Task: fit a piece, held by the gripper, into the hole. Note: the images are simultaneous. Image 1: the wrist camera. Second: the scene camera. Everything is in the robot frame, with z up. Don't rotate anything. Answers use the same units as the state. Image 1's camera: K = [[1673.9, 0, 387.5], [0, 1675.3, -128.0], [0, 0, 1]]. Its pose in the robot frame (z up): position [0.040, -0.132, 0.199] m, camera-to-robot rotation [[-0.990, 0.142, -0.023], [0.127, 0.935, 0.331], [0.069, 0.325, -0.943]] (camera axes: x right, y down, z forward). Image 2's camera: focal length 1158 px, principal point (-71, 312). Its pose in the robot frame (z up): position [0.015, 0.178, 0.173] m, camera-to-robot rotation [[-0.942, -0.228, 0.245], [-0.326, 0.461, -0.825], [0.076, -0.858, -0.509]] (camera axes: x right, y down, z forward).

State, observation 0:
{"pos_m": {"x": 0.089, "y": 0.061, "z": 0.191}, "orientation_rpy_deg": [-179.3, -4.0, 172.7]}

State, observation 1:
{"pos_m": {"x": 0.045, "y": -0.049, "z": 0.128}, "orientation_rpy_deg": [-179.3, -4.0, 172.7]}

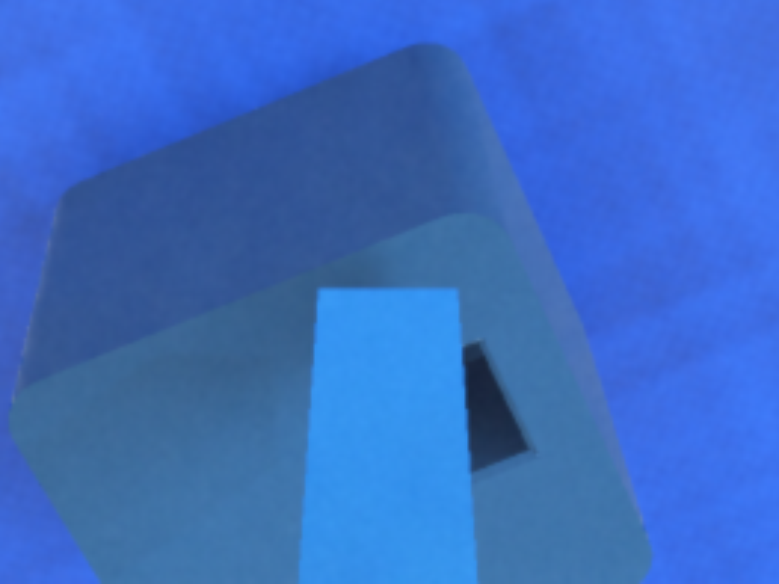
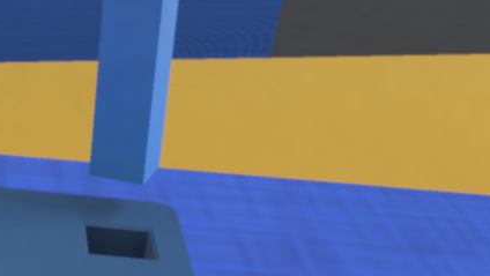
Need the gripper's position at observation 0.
{"x": 0.089, "y": 0.061, "z": 0.191}
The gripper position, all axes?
{"x": 0.045, "y": -0.049, "z": 0.128}
